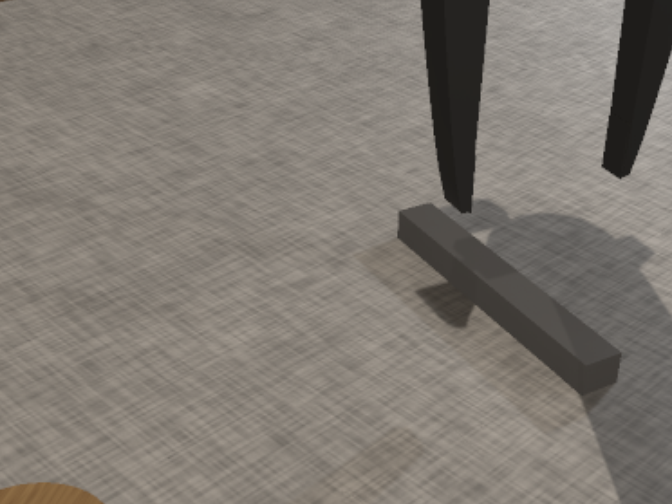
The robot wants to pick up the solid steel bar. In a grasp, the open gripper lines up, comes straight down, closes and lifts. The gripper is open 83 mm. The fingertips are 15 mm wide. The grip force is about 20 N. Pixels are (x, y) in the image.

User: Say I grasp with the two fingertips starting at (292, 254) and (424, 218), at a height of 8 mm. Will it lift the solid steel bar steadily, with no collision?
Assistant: No
